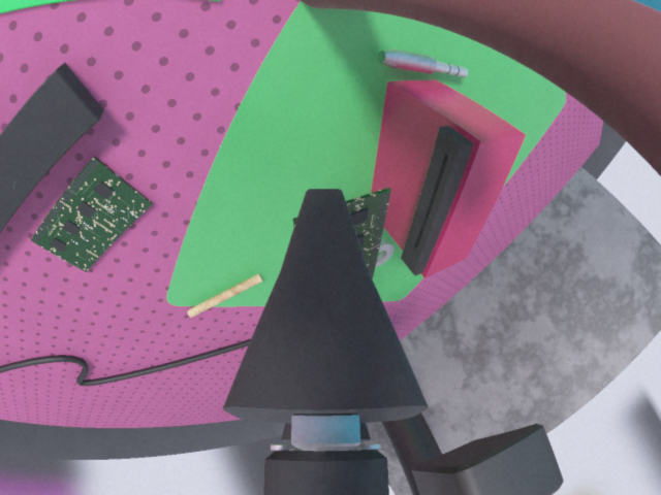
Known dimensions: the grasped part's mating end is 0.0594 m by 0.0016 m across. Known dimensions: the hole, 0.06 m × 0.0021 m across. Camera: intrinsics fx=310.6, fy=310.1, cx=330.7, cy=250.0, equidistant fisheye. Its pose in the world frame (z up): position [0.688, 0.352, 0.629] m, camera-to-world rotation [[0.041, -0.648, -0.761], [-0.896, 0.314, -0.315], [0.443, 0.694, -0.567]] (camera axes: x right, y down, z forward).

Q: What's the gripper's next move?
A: Shift the grasped part 6.5 mm up in the image and 3.9 mm closer to the camera. Then push it straight in.
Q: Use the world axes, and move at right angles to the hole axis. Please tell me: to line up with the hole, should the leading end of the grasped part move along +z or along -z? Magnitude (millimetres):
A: -z, 2.9 mm
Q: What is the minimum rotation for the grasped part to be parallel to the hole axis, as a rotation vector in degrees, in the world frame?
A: [0, 0, -2]
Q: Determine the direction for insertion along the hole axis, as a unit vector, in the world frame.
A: [0.00, -1.00, 0.00]
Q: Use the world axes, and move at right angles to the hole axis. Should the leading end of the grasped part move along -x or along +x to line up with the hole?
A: +x
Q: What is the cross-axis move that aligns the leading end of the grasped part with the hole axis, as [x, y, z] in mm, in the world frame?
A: [7.0, 0.0, -2.9]
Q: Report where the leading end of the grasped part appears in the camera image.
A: (380, 241)
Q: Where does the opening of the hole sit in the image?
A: (429, 208)
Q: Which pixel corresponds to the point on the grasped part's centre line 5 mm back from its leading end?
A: (370, 245)
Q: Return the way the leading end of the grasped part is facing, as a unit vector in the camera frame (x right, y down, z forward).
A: [0.89, -0.34, 0.29]
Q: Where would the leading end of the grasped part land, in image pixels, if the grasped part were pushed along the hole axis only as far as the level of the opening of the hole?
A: (429, 223)
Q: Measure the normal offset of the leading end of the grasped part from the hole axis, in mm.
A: 7.6 mm
